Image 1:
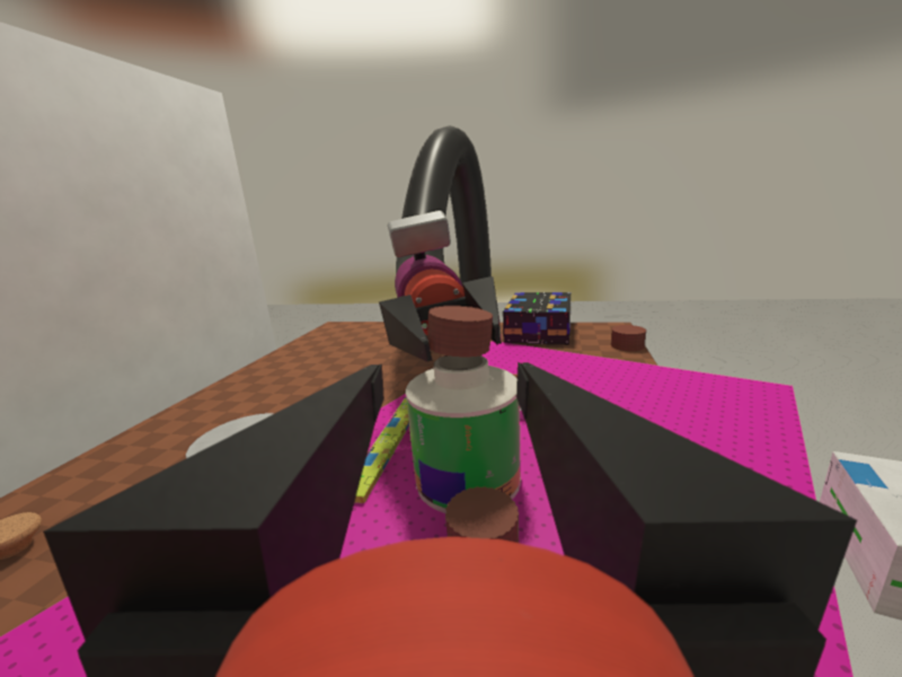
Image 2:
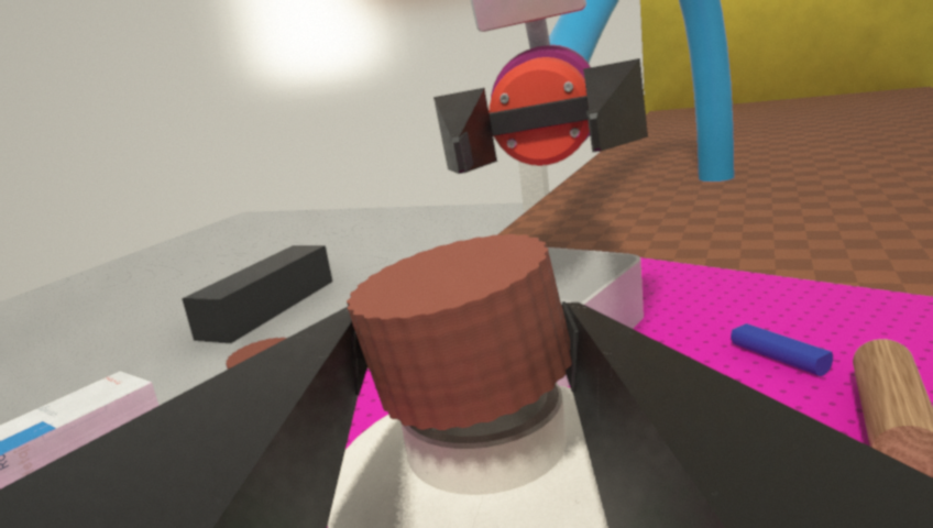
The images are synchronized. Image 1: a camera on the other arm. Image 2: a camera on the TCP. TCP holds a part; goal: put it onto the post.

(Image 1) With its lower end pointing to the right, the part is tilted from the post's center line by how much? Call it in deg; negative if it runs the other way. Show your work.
Lower end at [458, 346]
20 mm back along its center line: [460, 318]
If it were straight, that would be at [456, 319]
The difference has a component of 3.9 px to the right
At about 1.48 px/mm, that's 3.9 / 1.48 = 2.6 mm
Its rear end leans asin(2.6 / 20) = 7° that way, so its lower end points to the left
Answer: -7
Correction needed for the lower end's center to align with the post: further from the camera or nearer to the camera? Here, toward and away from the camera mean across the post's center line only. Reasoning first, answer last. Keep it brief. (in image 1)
Image 1: lower end at [458, 346], post at [460, 361]
Image 2: lower end at [475, 371], post at [480, 398]
Let g be the gap along the axis, d the offset away from image 1's camera, and s the offset to the right in image 1
s ≈ -0.9 mm
In image 1 it looks 10.4 mm out along the axis: 0.93 g + 0.37 d = 10.4
In image 2 it looks 5.9 mm out along the axis: 0.87 g - 0.48 d + 0.11 s = 5.9
Solving: g = 9.4 mm, d = 4.5 mm
Answer: Nearer
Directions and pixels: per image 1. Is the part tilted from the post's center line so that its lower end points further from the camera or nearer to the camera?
Nearer
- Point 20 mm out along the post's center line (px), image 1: [458, 334]
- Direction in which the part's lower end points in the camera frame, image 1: [-0.06, 0.96, 0.28]
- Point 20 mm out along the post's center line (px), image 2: [469, 319]
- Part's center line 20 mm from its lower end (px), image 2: [451, 289]
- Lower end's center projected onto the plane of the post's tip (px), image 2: [480, 408]
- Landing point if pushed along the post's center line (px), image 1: [459, 359]
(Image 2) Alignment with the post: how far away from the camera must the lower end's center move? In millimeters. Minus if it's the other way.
+4.7
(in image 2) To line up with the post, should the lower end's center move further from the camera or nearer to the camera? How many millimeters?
Further, 4.7 mm
